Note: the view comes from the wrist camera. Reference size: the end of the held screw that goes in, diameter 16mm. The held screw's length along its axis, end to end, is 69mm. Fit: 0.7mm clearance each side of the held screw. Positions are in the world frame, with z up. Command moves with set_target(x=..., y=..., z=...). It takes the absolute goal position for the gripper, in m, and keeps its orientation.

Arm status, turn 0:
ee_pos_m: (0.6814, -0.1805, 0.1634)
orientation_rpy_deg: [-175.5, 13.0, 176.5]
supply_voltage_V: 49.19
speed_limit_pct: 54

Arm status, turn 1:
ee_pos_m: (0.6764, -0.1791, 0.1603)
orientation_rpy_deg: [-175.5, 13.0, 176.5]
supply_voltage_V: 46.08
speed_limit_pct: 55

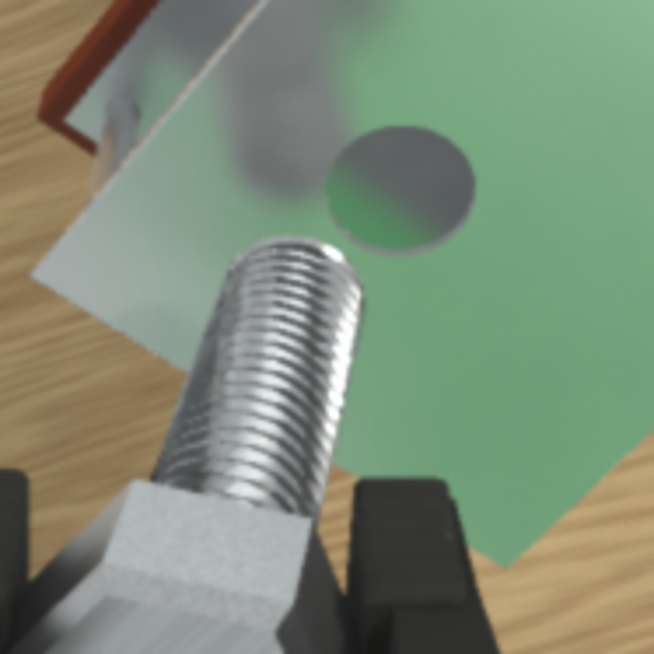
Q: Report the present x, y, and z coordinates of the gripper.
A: (0.6764, -0.1791, 0.1603)
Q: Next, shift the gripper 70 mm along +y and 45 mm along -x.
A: set_target(x=0.6314, y=-0.1091, z=0.1603)
